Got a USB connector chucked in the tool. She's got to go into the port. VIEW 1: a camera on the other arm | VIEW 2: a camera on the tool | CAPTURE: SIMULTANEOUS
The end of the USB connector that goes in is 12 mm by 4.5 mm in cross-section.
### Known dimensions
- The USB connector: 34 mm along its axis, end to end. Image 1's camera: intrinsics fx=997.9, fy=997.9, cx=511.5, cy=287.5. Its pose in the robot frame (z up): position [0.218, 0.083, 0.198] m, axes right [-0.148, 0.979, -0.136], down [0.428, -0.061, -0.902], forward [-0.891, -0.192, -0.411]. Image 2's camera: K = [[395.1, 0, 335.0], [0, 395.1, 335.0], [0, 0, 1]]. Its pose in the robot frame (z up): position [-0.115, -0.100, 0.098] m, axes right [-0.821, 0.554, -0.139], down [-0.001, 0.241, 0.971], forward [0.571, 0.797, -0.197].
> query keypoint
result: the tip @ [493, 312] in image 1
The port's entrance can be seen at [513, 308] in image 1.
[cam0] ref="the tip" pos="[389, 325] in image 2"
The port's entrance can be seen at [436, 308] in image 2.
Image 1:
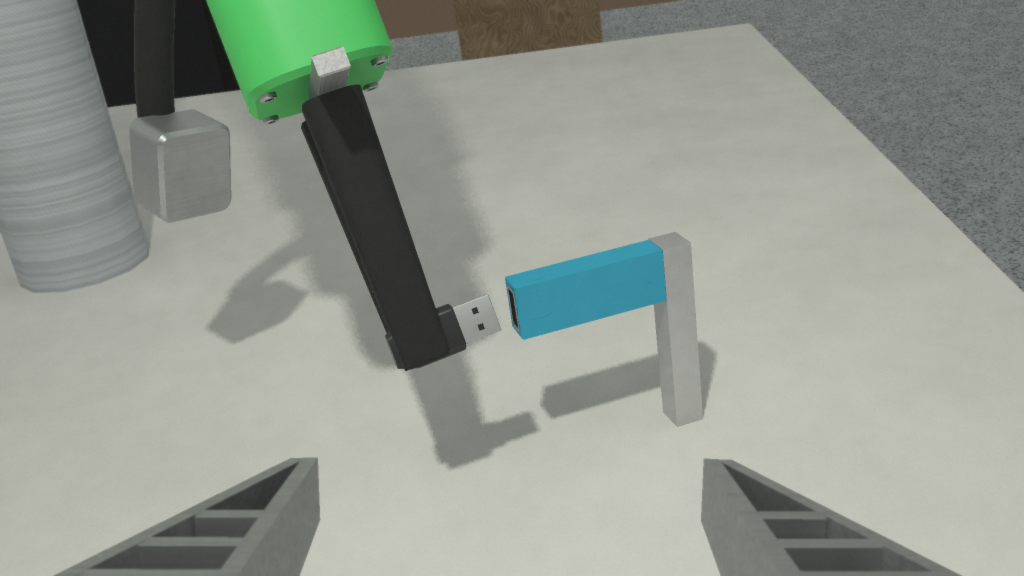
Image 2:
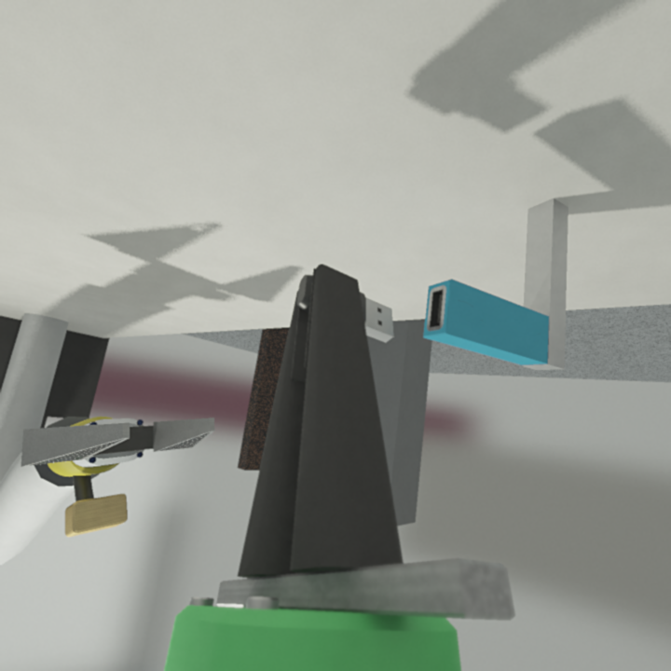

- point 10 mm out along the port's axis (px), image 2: [412, 300]
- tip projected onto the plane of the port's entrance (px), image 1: [522, 304]

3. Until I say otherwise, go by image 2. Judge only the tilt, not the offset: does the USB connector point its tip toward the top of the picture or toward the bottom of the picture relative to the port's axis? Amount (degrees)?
down, 5 deg

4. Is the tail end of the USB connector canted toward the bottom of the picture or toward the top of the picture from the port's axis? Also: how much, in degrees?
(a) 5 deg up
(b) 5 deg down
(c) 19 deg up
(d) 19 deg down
a
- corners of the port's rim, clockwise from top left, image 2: [432, 291], [443, 288], [440, 325], [429, 327]
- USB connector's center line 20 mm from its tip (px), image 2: [339, 305]
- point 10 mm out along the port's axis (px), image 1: [484, 316]
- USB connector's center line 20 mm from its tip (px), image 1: [433, 335]
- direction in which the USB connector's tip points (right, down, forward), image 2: [0.86, 0.32, 0.41]

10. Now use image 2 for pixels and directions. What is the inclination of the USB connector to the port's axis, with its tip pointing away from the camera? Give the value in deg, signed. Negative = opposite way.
-4
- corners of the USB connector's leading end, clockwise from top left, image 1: [485, 294], [488, 293], [502, 330], [499, 330]

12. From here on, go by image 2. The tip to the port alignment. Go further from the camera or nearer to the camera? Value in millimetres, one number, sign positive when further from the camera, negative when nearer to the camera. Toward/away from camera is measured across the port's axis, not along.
-9.3

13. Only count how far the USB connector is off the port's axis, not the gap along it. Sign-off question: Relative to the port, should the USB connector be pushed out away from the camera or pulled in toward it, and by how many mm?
In toward the camera, 9.3 mm

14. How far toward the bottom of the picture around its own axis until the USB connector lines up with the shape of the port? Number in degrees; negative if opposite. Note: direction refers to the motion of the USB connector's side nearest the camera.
23
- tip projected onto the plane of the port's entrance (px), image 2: [410, 331]
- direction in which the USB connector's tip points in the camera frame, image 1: [0.91, -0.35, 0.21]
